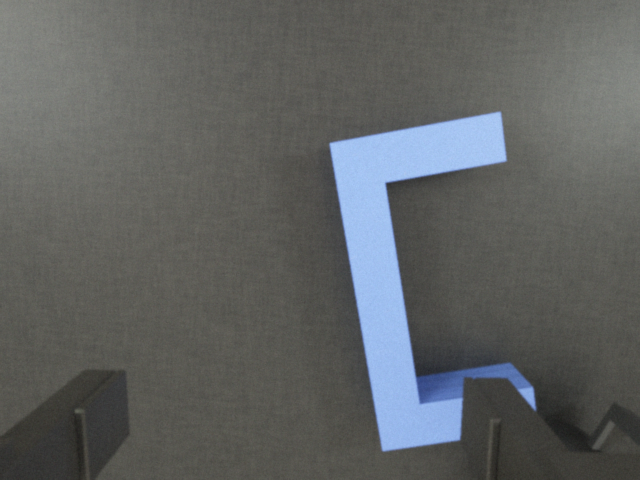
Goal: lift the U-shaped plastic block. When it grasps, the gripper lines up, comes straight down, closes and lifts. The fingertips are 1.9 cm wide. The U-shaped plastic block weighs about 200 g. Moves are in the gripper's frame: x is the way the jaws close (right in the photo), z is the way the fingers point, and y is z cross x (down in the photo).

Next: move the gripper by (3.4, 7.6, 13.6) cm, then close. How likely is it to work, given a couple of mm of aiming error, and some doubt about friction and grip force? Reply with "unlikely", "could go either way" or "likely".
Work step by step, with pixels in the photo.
Open fingertips: (295, 408) and (448, 412)
Their height above the table: 1.3 cm
Way in: a finger hits the U-shaped plastic block at (457, 440).
Answer: unlikely
